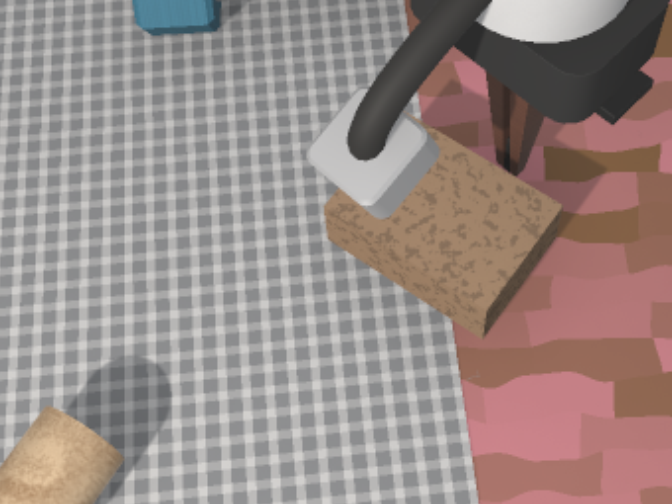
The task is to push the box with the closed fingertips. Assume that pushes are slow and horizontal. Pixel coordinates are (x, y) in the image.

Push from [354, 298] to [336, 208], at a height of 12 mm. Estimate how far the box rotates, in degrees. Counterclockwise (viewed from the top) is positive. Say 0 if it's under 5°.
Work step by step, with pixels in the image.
In the image, it goes mostly up.
The center of mass is at [442, 222].
The push's line passes left of the center of mass.
Pushing up, left of the center of mass, turns it clockwise.
Answer: -15
